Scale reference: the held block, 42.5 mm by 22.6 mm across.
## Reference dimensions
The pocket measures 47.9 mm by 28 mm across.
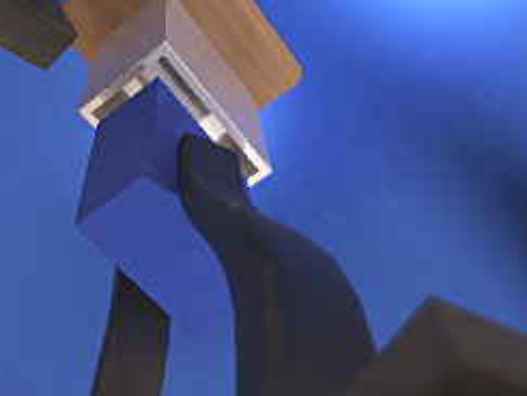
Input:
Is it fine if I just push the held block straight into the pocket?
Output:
Yes. It's lined up and straight, so slide it straight in.
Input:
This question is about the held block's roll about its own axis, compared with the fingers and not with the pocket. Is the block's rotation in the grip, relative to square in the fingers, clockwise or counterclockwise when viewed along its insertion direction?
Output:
Clockwise
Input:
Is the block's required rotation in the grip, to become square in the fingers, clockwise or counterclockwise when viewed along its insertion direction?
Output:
Counterclockwise
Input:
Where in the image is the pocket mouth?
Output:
(177, 142)
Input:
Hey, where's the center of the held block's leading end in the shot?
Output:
(174, 152)
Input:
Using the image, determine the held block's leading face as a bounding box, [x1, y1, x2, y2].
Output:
[97, 75, 248, 220]
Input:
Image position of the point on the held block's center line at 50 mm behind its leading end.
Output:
(174, 250)
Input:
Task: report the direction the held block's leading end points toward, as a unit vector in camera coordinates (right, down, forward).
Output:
[0.00, -0.54, 0.84]
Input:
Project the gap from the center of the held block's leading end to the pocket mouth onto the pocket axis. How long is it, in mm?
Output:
9 mm
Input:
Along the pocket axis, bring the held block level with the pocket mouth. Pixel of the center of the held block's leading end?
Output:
(174, 138)
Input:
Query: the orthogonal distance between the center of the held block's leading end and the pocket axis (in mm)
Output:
2 mm
